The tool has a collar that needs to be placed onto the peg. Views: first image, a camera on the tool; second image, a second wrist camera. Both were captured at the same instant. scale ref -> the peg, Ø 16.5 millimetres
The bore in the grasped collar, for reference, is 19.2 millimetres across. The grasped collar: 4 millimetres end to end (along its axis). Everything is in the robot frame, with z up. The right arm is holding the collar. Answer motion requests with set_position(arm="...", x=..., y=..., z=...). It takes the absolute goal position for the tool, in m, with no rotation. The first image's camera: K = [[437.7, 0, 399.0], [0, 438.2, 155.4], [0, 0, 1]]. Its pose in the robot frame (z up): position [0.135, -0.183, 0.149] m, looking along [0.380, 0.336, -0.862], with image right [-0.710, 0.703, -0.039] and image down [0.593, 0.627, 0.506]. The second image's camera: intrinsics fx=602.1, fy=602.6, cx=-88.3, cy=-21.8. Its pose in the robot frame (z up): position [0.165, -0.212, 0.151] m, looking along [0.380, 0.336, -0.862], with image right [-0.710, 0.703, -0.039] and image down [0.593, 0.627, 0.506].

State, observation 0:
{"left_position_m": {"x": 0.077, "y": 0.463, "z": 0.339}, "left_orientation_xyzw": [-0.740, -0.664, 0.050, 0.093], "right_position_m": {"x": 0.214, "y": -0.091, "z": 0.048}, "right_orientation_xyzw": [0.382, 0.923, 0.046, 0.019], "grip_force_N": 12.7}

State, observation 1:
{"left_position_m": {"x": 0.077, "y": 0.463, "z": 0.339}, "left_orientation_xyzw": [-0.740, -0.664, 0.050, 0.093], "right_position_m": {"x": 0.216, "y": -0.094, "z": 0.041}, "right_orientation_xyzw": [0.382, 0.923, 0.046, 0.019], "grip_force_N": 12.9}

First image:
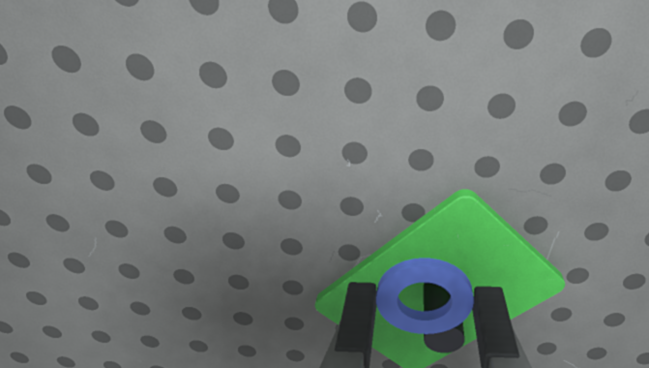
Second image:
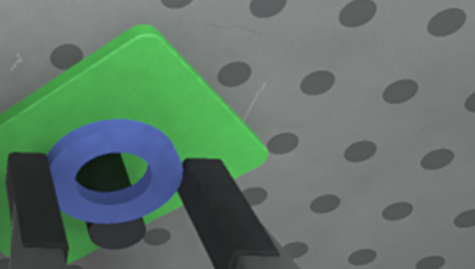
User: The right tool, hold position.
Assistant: set_position(arm="right", x=0.216, y=-0.094, z=0.041)
